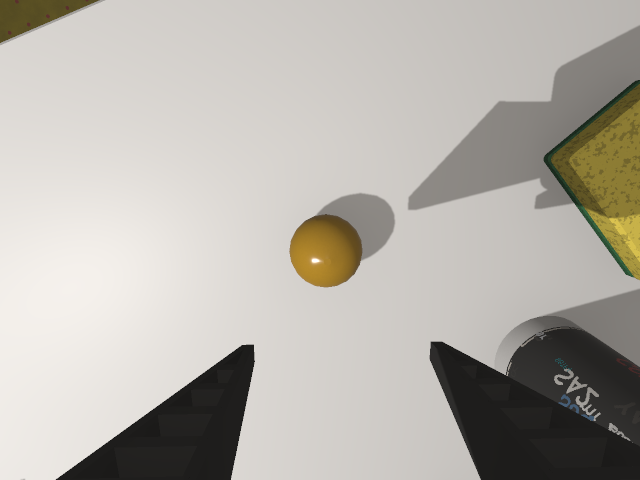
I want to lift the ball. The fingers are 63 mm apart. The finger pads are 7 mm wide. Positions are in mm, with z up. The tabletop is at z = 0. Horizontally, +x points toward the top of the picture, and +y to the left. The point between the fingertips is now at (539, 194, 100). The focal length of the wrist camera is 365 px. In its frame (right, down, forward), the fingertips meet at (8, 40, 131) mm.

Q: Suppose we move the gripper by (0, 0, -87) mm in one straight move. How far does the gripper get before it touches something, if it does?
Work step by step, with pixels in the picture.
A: Path of the gripper's tip: (342, 351) to (330, 271)
Height above the table: 100 mm to 14 mm
Nothing is in the way.
Answer: All the way

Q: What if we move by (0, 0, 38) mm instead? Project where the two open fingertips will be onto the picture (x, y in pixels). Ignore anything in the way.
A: (231, 433) and (475, 428)

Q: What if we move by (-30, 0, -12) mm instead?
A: (262, 401) and (415, 399)

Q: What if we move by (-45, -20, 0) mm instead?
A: (311, 456) and (472, 453)
